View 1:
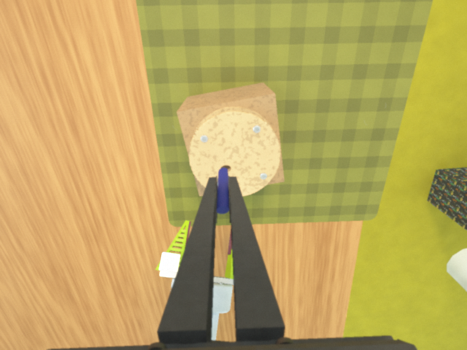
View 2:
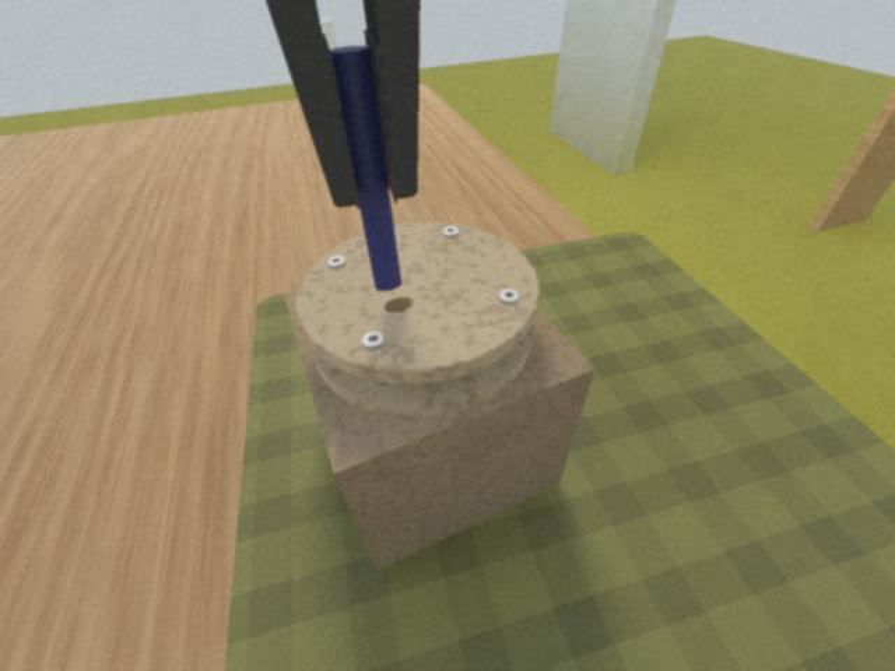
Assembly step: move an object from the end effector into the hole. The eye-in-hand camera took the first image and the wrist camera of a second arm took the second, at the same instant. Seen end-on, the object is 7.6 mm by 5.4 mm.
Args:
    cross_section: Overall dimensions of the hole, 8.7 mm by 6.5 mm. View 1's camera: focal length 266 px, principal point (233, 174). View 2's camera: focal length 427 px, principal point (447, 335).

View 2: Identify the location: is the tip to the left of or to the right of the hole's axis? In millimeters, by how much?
2.0 mm left

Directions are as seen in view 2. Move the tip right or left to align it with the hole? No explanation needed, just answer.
right
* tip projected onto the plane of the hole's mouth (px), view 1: (223, 167)
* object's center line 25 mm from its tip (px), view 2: (374, 198)
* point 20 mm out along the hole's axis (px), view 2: (389, 242)
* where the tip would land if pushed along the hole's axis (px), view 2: (391, 303)
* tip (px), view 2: (388, 285)
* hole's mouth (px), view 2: (398, 304)

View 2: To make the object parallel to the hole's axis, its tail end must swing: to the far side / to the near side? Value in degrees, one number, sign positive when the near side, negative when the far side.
-0.1
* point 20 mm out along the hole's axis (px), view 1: (225, 180)

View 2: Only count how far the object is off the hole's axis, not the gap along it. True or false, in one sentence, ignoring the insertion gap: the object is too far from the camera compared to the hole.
True, it is too far from the camera.

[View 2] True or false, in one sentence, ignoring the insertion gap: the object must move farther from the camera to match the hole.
False, it must not move farther from the camera.
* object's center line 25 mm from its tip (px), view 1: (223, 186)
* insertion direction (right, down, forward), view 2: [0.03, 0.72, 0.69]

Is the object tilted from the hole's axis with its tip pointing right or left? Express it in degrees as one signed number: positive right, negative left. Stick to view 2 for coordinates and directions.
0.2
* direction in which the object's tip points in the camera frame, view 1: [-0.03, -0.44, 0.90]

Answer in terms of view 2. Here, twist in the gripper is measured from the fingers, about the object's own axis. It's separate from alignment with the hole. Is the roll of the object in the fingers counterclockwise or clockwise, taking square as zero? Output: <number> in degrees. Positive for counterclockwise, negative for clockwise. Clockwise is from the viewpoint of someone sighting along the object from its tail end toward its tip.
10.2
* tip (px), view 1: (223, 171)
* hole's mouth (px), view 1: (225, 168)

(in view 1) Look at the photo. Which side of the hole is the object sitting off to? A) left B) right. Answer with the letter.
A

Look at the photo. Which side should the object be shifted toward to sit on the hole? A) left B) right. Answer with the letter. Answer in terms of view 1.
B
